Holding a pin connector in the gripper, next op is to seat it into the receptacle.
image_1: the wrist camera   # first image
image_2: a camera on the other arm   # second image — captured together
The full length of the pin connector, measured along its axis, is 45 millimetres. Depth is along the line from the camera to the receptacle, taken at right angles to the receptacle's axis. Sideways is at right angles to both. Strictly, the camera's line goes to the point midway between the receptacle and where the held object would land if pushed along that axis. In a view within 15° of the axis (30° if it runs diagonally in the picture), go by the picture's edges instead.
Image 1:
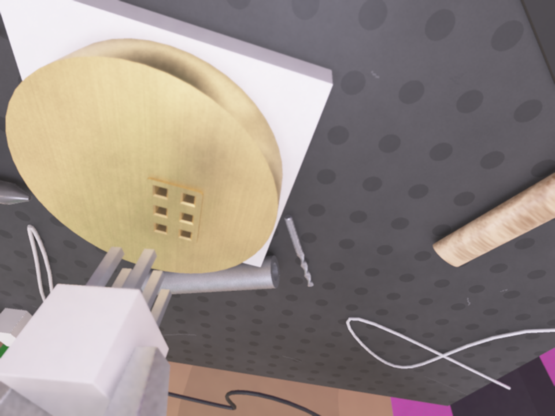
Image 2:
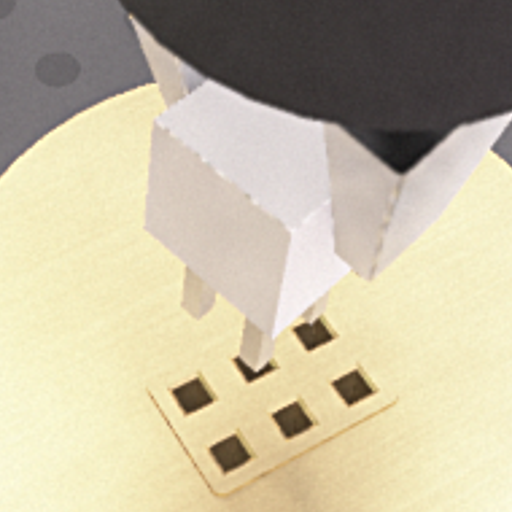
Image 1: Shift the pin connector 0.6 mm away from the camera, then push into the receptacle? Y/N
No. That move goes the wrong way. Swing the pin connector's back end 3 deg away from the camera, pivoting on its tip. Turn it 15 deg clockwise, as seen from its back end. Shift the pin connector 0.6 mm toward the camera. Then guide it straight in.
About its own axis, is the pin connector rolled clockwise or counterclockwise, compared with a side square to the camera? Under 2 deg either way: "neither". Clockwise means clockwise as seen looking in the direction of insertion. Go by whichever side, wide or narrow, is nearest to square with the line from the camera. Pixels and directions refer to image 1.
counterclockwise
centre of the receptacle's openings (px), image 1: (173, 215)
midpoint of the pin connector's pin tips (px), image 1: (143, 272)
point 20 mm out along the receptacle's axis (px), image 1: (155, 248)
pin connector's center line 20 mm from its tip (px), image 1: (118, 321)
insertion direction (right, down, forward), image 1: [0.11, -0.67, 0.73]
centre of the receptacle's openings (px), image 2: (272, 389)
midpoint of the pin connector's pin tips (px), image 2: (279, 285)
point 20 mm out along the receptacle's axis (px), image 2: (279, 323)
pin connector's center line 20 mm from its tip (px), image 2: (294, 207)
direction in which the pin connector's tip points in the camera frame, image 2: [-0.06, 0.70, 0.71]
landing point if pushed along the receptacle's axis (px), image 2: (269, 390)
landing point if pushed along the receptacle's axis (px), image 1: (173, 216)
